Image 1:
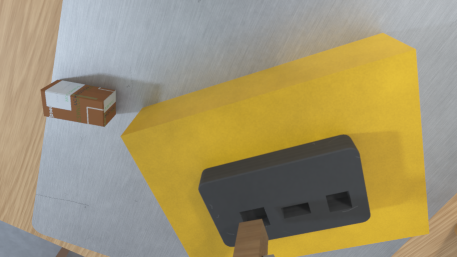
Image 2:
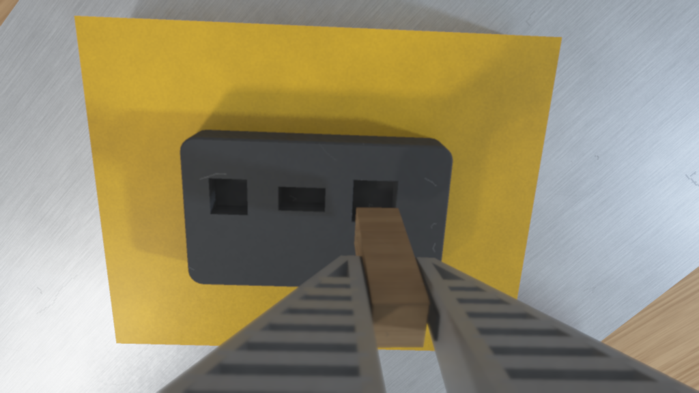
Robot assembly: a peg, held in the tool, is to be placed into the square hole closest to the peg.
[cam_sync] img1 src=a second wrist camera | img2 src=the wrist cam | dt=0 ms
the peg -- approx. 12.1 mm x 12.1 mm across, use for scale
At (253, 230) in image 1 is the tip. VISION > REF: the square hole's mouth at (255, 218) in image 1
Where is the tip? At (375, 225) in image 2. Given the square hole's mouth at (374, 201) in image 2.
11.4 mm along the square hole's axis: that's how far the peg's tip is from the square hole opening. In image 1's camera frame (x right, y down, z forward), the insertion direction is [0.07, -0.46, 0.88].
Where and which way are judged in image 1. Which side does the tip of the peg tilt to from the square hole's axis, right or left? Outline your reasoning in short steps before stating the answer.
Tip at (253, 230)
10 mm back along its center line: (252, 243)
If it were straight, that would be at (254, 245)
The difference has a component of 1.8 px left
At about 2.06 px/mm, that's 1.8 / 2.06 = 0.9 mm
Its rear end leans asin(0.9 / 10) = 5° that way, so its tip points right
So: Right
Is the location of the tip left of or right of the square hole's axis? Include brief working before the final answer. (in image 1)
Tip at (253, 230), square hole at (255, 218)
Gap along the axis ≈ 11.4 mm
Pushed straight in, it lands at (253, 214)
Its miss has a component of 1.5 px left
Scale that way ≈ 1.82 px/mm
Offset = 1.5 / 1.82 = 0.8 mm
So: Left
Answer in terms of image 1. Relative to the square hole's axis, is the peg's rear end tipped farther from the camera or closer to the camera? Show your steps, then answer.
Tip at (253, 230)
10 mm back along its center line: (252, 243)
If it were straight, that would be at (254, 245)
The difference has a component of 1.9 px closer to the camera
At about 1.45 px/mm, that's 1.9 / 1.45 = 1.3 mm
Its rear end leans asin(1.3 / 10) = 7° that way, so its tip points farther from the camera
So: Closer
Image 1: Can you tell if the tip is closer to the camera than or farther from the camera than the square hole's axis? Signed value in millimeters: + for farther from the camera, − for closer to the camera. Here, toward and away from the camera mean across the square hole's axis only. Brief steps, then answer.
Image 1: tip at (253, 230), square hole at (255, 218)
Image 2: tip at (375, 225), square hole at (374, 201)
Let g be the gap along the axis, d the offset away from image 1's camera, and s the offset to the right in image 1
s ≈ -0.8 mm
In image 1 it looks 5.5 mm out along the axis: 0.7 g + 0.71 d = 5.5
In image 2 it looks 6.9 mm out along the axis: 0.33 g - 0.8 d - 0.5 s = 6.9
Solving: g = 11.3 mm, d = -3.4 mm
So: -3.4
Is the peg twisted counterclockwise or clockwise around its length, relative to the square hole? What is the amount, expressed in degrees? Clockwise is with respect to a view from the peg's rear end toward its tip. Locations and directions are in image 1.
0°
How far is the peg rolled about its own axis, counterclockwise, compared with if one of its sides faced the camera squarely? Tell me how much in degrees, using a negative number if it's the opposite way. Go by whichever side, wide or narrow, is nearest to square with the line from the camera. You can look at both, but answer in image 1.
22
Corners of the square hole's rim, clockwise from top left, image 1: (239, 212), (263, 207), (270, 225), (247, 230)
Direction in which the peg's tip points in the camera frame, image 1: [0.16, -0.35, 0.92]
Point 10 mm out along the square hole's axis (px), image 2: (376, 212)
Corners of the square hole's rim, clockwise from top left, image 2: (353, 180), (397, 181), (394, 222), (351, 221)
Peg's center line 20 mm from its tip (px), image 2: (384, 264)
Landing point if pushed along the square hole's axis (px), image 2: (373, 212)
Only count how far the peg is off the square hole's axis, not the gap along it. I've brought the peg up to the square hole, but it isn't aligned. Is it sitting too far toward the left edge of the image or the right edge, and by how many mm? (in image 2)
The left edge, 1.1 mm
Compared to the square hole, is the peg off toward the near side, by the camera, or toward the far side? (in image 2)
Toward the far side, 3.4 mm.
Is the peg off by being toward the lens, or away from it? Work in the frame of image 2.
Away from the lens, 3.4 mm.
